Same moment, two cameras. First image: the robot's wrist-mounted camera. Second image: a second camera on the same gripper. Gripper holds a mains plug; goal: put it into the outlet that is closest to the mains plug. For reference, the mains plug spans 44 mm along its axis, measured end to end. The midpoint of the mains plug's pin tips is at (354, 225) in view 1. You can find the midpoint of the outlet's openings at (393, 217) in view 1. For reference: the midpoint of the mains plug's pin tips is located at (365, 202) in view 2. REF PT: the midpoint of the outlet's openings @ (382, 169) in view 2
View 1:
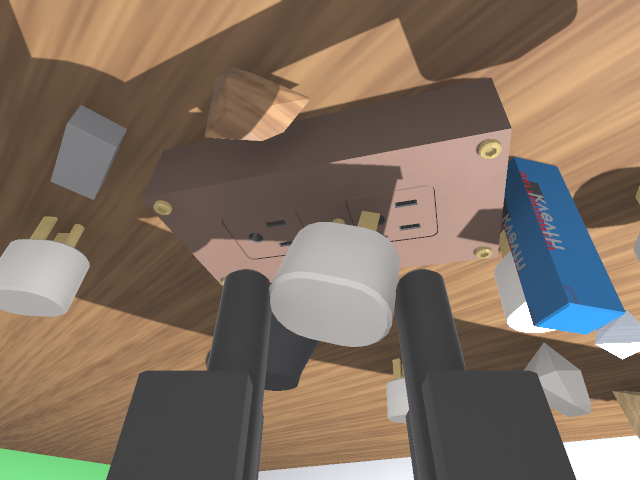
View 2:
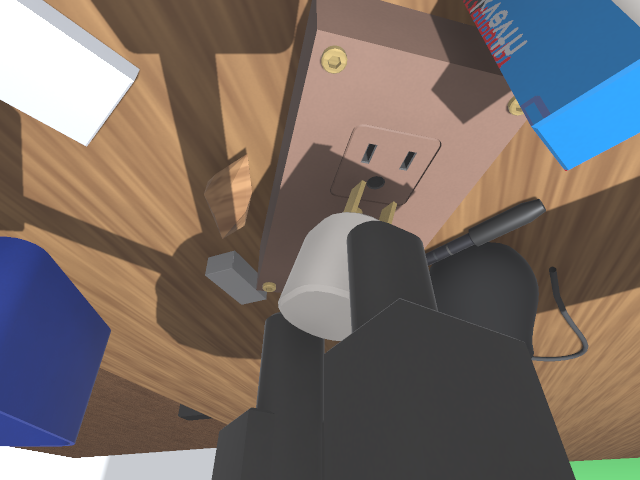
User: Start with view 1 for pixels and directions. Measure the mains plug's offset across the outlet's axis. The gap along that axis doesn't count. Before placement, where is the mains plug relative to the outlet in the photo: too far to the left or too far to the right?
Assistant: It's too far to the left.
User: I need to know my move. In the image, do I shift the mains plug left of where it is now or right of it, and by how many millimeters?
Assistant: Right of it, 13.8 mm
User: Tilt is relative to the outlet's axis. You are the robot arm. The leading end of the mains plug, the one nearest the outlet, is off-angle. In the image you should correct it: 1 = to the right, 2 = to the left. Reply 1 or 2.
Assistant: 2
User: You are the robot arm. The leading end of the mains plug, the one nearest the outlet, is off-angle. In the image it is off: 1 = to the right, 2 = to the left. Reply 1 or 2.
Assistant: 1
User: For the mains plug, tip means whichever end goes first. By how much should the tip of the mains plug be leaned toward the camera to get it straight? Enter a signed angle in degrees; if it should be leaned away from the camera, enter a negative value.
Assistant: 17°
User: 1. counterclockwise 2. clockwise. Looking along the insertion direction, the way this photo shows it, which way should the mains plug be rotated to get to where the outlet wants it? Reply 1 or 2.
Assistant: 1
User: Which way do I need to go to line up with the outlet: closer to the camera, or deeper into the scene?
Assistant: Closer to the camera.
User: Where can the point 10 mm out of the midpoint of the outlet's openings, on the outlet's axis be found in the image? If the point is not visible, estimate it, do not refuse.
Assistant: (395, 240)
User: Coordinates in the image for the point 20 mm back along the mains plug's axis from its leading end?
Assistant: (344, 259)
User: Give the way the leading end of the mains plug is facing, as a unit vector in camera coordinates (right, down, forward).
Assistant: [0.24, -0.58, 0.78]
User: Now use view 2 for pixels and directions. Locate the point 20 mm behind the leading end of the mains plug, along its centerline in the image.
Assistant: (350, 249)
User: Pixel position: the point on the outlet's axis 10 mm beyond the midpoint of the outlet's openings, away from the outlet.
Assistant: (386, 192)
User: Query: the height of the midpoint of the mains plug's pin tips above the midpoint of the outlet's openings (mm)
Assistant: 1.9
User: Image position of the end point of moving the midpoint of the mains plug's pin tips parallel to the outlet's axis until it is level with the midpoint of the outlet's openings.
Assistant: (365, 198)
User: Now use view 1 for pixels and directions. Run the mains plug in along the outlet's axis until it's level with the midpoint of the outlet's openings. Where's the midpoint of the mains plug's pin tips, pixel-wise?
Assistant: (354, 222)
